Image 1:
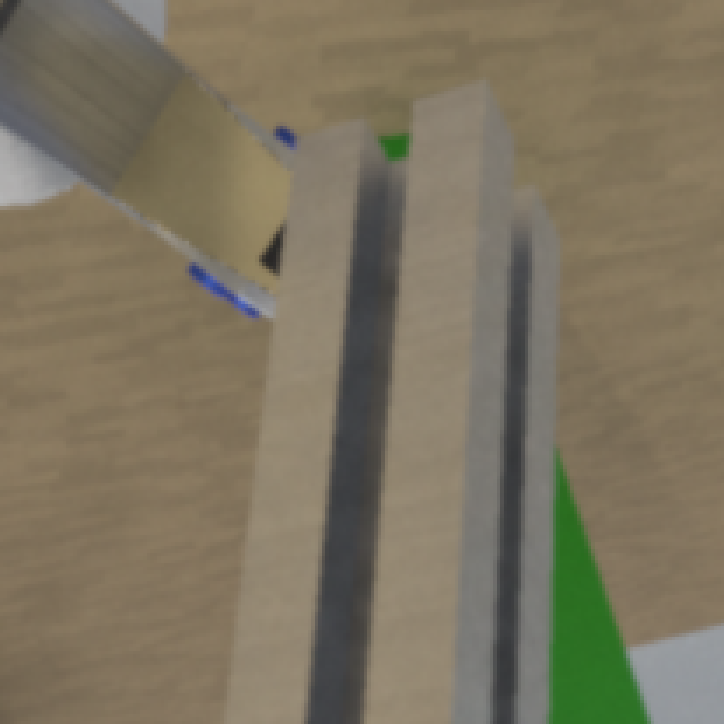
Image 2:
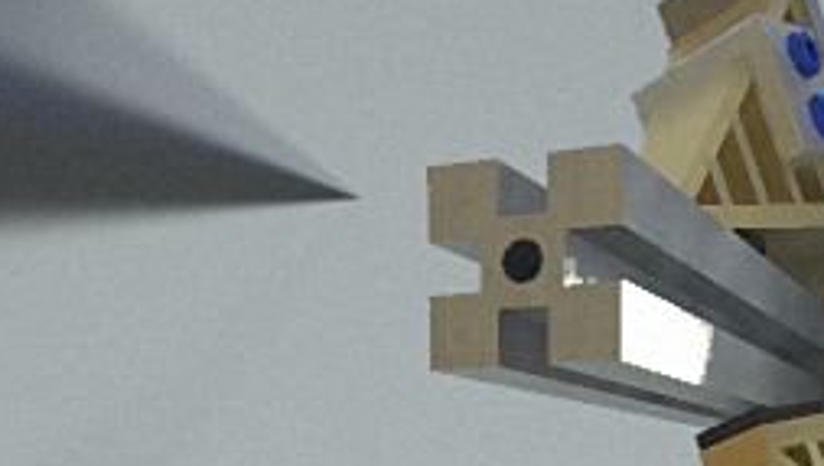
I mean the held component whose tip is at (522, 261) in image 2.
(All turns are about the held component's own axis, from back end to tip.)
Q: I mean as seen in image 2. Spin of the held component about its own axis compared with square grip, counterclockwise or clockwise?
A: Clockwise
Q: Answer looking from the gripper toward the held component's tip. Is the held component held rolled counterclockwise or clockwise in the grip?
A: Counterclockwise
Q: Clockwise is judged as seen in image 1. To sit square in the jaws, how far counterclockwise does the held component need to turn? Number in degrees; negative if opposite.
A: -20
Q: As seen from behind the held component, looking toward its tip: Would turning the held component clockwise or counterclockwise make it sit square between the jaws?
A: Clockwise
